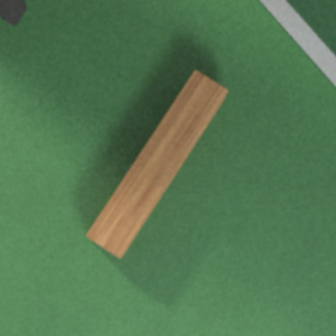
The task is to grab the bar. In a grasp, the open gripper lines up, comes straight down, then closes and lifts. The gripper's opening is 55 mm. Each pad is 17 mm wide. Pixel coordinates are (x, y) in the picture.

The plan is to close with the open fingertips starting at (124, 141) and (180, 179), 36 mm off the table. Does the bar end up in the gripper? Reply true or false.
false
